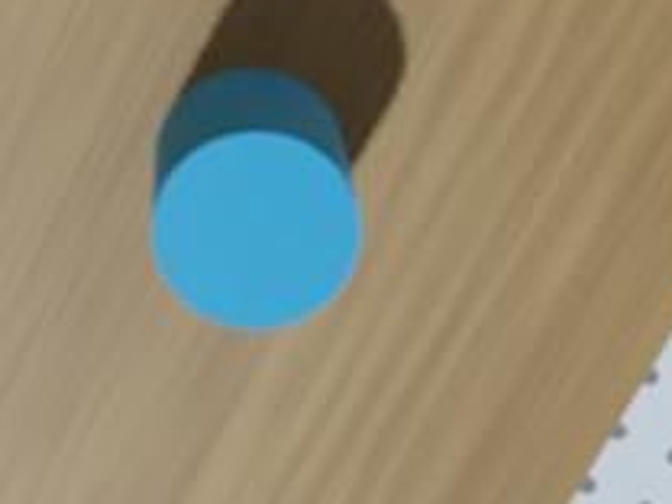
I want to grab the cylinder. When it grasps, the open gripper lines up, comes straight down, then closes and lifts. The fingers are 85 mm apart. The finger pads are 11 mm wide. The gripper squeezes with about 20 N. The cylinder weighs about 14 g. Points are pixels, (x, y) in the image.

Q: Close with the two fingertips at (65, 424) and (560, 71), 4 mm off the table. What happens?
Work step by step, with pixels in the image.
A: Way in: clear.
The fingers overlap it by 26 mm from their tips.
They meet a corner or a slope.
That's too steep for friction to hold.
Answer: It slips out as the fingers close.
